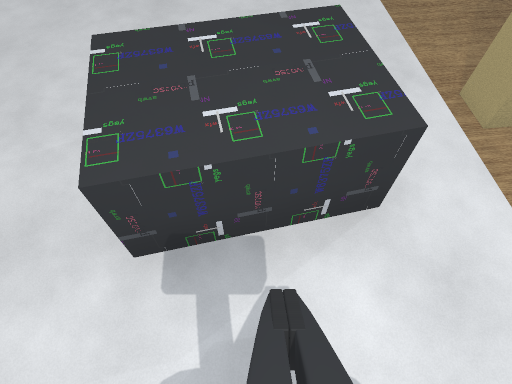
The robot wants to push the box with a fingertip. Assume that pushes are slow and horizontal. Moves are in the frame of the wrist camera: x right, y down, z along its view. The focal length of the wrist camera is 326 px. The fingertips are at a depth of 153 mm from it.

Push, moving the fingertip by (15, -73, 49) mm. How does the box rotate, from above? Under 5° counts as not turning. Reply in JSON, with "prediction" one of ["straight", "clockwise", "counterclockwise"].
{"prediction": "counterclockwise"}

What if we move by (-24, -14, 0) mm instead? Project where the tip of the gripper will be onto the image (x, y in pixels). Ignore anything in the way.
(231, 275)
